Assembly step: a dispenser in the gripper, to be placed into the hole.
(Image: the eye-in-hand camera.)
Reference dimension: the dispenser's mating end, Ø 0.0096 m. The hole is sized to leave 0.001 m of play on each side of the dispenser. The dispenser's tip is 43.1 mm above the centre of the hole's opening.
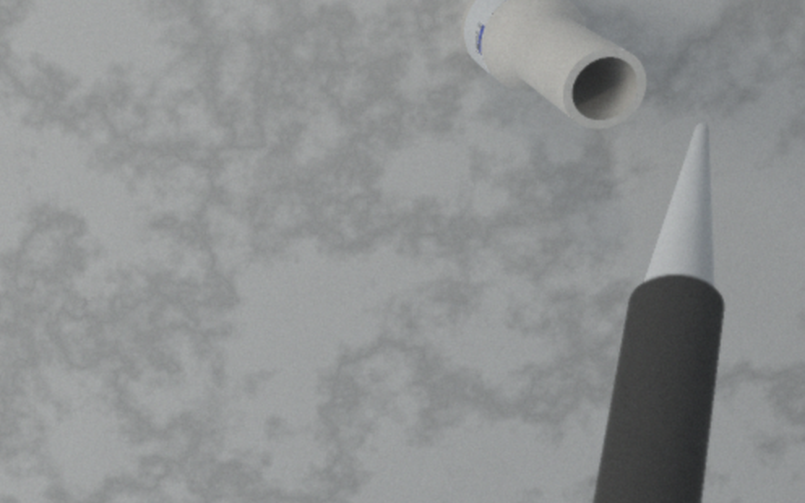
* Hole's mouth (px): [604, 88]
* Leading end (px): [702, 128]
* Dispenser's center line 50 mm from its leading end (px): [668, 357]
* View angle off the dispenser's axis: 36.8°
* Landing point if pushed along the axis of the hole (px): [616, 74]
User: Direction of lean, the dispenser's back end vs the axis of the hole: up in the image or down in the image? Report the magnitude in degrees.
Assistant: Down, 25.1°
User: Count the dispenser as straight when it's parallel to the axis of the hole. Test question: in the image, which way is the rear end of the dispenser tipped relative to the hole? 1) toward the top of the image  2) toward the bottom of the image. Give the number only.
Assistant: 2
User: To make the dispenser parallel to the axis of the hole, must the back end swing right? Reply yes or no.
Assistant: Yes
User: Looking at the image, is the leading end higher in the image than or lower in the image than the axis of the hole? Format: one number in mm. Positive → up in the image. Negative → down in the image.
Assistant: +3
